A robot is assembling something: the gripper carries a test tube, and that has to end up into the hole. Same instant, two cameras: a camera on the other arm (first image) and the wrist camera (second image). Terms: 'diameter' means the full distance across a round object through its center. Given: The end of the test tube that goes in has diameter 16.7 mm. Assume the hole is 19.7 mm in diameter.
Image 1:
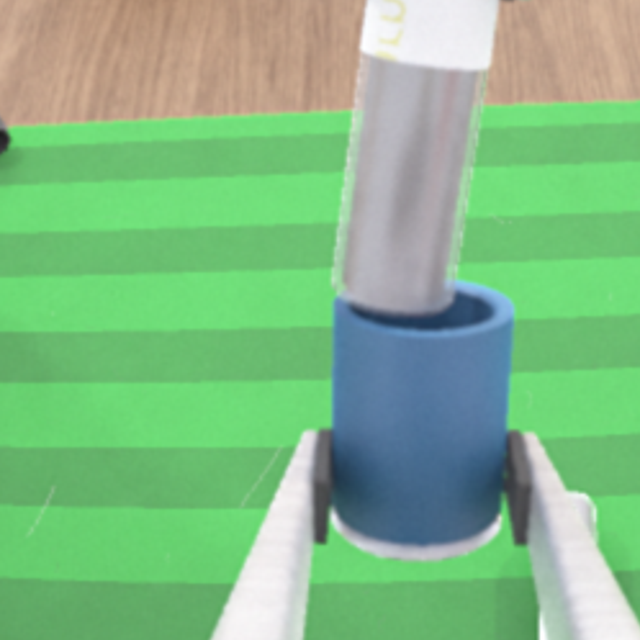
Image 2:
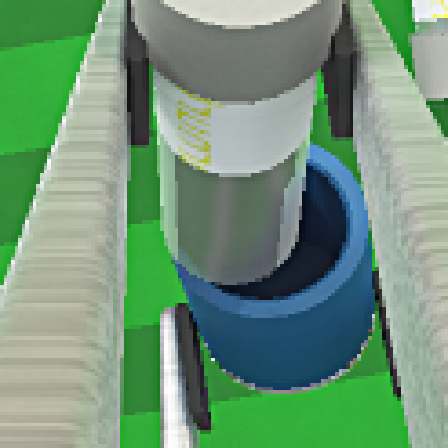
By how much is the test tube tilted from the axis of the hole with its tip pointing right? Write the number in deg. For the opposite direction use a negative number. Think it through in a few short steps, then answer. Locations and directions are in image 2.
Tip at (230, 226)
50 mm back along its center line: (236, 28)
If it were straight, that would be at (179, 33)
The difference has a component of 57.0 px right
At about 10.26 px/mm, that's 57.0 / 10.26 = 5.6 mm
Its tail end leans asin(5.6 / 50) = 6° that way, so its tip points left
=> -6
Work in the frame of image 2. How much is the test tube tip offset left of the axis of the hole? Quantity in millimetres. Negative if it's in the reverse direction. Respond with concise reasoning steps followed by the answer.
Tip at (230, 226), hole at (267, 224)
Gap along the axis ≈ 1.0 mm
Pushed straight in, it lands at (231, 229)
Its miss has a component of 36.2 px left
Scale that way ≈ 8.12 px/mm
Offset = 36.2 / 8.12 = 4.5 mm
=> 4.5
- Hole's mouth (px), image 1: (423, 305)
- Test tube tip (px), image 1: (391, 296)
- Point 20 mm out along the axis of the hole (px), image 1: (428, 162)
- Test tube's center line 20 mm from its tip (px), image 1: (411, 155)
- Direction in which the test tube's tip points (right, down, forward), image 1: [-0.13, 0.96, 0.24]
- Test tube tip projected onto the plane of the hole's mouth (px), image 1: (390, 303)
